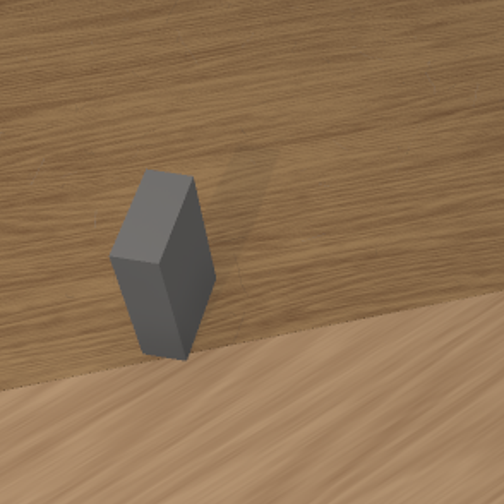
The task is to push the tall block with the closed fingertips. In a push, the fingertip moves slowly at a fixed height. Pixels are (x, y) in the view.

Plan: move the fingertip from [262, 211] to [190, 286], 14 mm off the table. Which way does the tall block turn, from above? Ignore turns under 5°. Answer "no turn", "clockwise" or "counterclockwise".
no turn
